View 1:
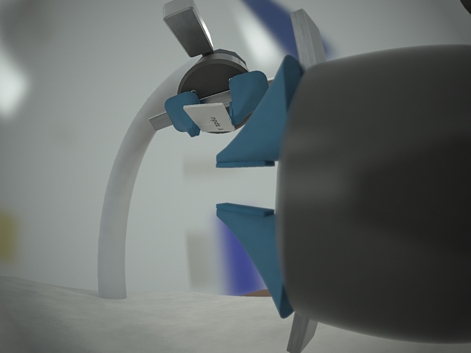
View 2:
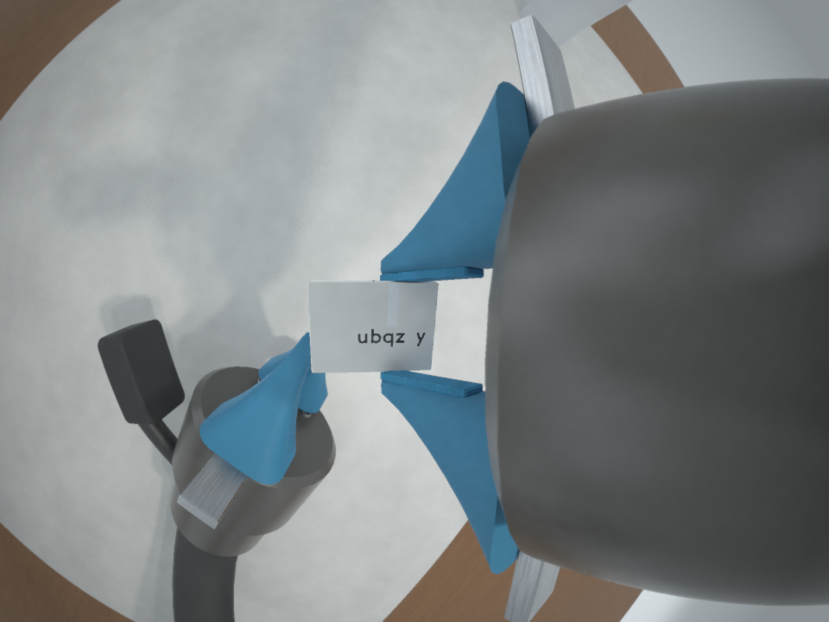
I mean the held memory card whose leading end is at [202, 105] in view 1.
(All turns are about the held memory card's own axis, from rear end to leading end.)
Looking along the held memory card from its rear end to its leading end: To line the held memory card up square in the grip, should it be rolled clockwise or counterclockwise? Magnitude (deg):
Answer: Clockwise, 17 degrees
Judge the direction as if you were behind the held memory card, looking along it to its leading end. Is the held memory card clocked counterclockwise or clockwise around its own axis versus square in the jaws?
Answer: Counterclockwise
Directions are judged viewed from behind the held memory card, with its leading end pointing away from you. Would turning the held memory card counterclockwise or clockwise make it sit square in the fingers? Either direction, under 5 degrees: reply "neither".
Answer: Clockwise
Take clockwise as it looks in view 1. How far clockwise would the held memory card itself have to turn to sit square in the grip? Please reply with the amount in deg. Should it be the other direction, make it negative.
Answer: -17
